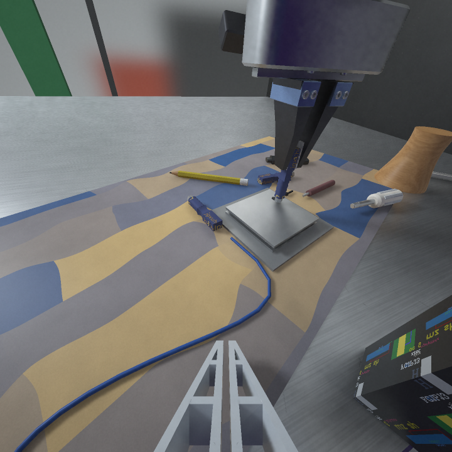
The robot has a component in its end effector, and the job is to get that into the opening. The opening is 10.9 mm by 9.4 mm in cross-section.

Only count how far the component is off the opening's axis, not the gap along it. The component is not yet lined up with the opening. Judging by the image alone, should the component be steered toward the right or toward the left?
Toward the left

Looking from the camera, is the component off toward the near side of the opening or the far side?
Near side

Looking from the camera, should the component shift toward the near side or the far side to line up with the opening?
Far side
